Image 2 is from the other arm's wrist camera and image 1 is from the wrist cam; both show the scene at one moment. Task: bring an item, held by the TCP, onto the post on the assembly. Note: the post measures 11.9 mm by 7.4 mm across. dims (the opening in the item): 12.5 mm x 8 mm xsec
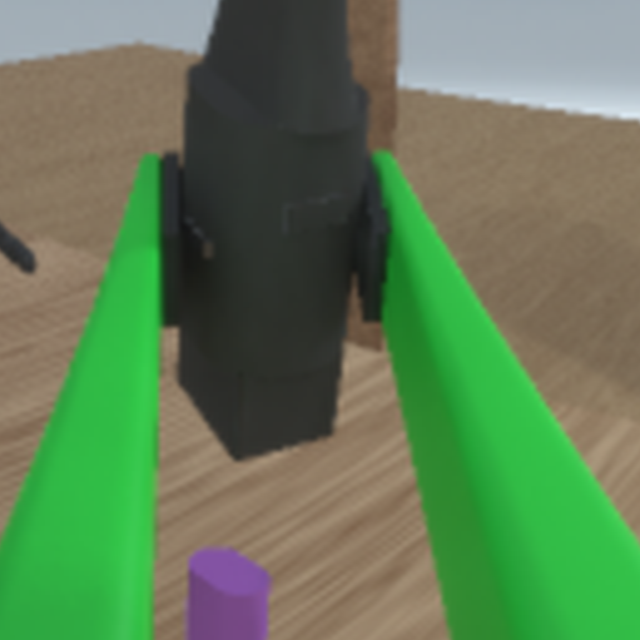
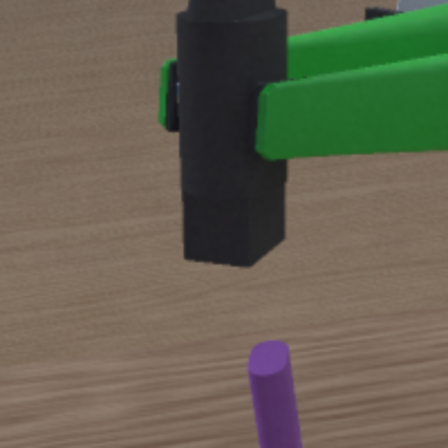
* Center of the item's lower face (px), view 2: [235, 249]
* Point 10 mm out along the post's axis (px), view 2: [261, 312]
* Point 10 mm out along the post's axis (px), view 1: [230, 507]
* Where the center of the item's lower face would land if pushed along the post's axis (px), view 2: [252, 358]
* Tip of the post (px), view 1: [228, 570]

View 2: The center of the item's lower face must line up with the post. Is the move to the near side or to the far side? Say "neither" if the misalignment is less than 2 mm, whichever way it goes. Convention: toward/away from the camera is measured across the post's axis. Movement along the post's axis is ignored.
neither

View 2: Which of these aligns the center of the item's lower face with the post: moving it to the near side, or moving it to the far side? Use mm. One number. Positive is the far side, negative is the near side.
-0.6

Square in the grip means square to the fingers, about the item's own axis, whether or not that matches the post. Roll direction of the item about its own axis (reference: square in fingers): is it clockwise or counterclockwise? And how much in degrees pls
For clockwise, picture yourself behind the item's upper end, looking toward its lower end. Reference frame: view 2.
Counterclockwise, 23°

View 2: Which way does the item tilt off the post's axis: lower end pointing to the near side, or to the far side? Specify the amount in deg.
Near side, 8°
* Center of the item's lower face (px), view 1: [253, 408]
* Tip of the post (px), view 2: [268, 357]

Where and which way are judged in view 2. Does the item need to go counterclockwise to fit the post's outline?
Yes

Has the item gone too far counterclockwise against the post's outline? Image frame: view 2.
No
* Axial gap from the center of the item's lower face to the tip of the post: 23.4 mm
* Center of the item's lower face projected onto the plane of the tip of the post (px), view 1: [246, 562]

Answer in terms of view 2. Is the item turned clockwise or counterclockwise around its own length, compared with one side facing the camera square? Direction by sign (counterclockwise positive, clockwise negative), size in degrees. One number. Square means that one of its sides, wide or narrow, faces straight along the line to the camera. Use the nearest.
-24
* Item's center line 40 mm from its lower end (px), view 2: [232, 29]
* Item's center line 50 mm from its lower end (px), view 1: [281, 23]

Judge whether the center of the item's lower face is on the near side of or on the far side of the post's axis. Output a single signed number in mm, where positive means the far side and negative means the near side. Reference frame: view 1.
1.9

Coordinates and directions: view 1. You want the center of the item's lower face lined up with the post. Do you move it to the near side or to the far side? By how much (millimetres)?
Near side, 1.9 mm
